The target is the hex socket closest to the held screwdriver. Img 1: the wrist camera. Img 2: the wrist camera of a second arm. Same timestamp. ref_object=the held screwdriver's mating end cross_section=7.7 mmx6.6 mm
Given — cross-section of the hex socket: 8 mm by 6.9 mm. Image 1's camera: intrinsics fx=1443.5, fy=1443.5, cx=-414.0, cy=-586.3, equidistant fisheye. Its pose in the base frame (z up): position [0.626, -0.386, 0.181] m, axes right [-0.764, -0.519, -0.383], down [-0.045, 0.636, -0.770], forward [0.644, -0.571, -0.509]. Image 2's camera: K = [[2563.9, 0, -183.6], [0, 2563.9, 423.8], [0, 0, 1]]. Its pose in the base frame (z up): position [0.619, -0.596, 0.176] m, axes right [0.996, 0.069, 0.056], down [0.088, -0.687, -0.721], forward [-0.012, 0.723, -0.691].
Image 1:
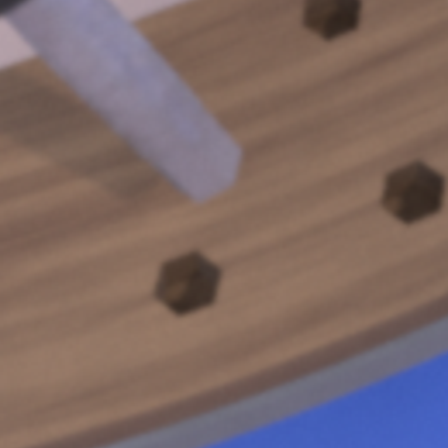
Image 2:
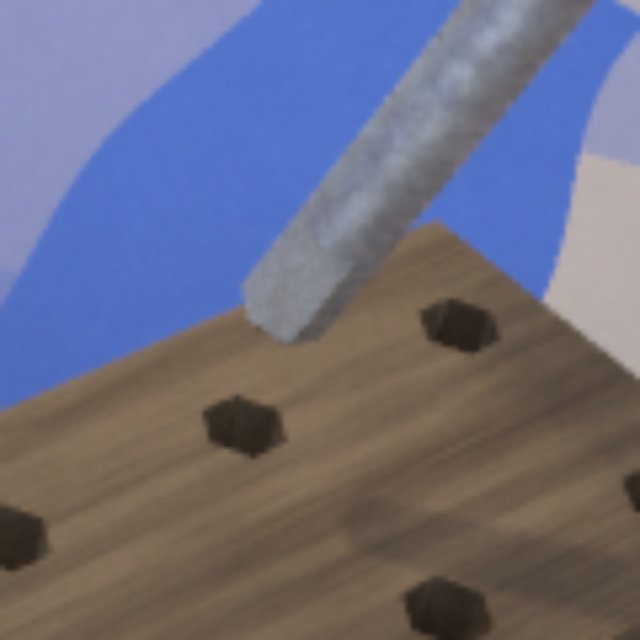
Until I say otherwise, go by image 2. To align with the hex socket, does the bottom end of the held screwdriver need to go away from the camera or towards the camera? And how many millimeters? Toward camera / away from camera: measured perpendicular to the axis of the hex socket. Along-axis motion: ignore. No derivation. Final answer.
away, 6.6 mm

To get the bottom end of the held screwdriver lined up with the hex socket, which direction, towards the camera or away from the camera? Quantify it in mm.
away, 6.6 mm

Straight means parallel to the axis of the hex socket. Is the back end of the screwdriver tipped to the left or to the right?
right

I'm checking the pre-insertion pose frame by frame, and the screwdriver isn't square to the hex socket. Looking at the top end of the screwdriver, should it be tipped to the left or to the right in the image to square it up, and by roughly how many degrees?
To the left, about 21°
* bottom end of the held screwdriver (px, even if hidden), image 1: [209, 171]
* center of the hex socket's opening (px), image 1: [187, 283]
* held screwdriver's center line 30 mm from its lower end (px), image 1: [70, 22]
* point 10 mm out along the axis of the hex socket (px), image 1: [182, 254]
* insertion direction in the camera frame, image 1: [0.38, 0.77, 0.51]
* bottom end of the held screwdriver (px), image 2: [276, 317]
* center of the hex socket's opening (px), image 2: [244, 426]
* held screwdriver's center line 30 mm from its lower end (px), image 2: [495, 43]
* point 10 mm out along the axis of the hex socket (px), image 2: [264, 341]
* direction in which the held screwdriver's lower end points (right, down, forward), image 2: [-0.42, 0.64, 0.64]
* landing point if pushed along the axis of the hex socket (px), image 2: [238, 477]
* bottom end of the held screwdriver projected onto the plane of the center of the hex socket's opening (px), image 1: [217, 232]

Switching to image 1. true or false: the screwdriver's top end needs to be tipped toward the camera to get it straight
true

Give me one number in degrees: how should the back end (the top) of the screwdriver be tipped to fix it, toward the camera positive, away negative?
+10°
